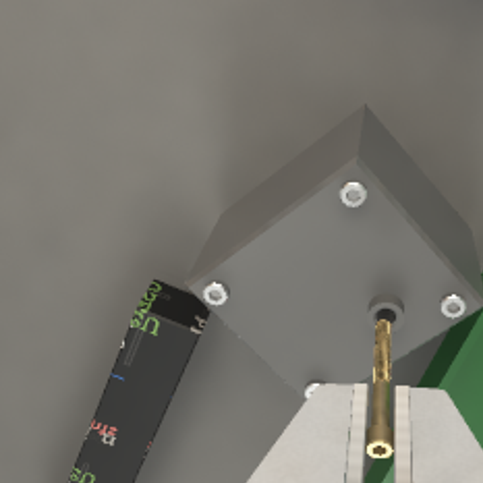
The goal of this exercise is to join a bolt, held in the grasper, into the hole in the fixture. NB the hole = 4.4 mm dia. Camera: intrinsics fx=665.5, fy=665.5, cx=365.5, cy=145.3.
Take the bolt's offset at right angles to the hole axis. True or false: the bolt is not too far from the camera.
True

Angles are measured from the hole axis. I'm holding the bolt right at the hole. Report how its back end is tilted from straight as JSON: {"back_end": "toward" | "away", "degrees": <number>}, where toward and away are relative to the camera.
{"back_end": "away", "degrees": 10}

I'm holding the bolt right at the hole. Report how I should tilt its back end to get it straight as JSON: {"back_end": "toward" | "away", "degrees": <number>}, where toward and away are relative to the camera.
{"back_end": "toward", "degrees": 10}

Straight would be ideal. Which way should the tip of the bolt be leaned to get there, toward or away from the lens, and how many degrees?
Away from the lens, 10°
